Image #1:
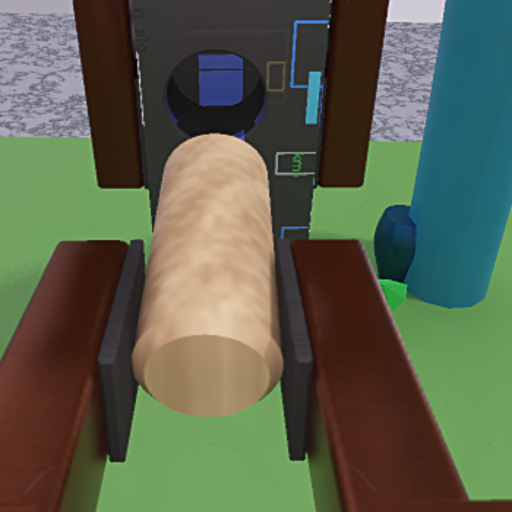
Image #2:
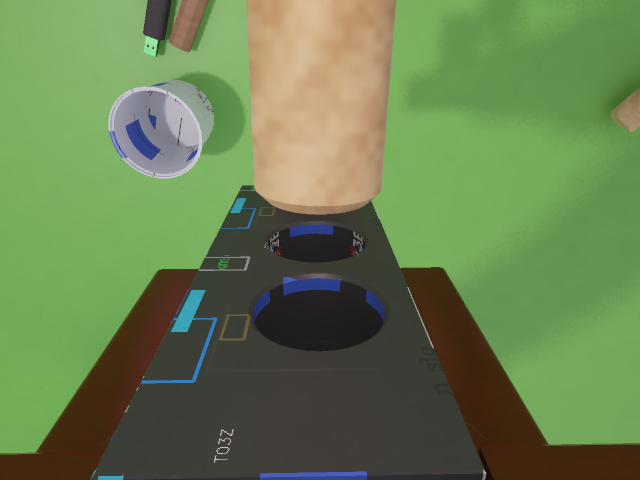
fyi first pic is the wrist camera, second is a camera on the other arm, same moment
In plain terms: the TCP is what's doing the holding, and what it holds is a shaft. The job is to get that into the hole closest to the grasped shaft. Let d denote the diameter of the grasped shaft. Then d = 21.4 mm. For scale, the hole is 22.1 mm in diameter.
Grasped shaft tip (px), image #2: [317, 197]
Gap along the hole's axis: 16.3 mm
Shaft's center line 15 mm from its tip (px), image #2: [319, 106]
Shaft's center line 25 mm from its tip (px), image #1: [212, 251]
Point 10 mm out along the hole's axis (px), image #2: [318, 252]

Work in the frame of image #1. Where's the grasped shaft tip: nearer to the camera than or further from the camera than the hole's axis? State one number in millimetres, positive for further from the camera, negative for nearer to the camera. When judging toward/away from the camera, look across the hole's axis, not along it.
9.0

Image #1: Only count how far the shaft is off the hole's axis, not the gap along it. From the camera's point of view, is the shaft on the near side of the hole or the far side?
The far side.
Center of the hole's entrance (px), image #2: [318, 306]

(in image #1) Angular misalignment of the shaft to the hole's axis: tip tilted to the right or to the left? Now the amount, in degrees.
1° right
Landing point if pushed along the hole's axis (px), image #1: [216, 136]
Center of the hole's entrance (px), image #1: [215, 100]
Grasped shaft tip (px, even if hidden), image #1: [215, 174]
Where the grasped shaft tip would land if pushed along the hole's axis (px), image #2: [317, 280]
